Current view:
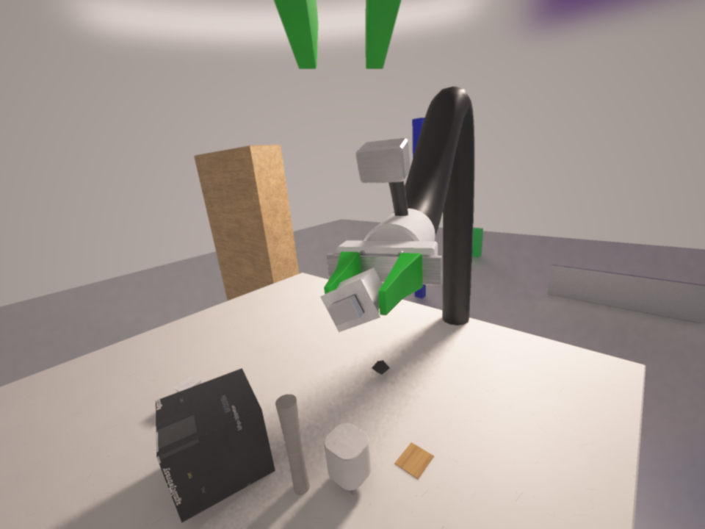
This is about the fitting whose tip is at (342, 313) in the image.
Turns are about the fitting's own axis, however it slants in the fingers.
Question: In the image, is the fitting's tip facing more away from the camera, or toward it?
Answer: Toward

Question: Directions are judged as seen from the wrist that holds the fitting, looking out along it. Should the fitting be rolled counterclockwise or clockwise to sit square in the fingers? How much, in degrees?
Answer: 25° counterclockwise

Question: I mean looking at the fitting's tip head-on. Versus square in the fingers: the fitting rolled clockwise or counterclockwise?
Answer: Counterclockwise

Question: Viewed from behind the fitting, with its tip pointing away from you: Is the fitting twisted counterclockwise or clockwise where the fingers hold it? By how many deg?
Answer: 25° clockwise
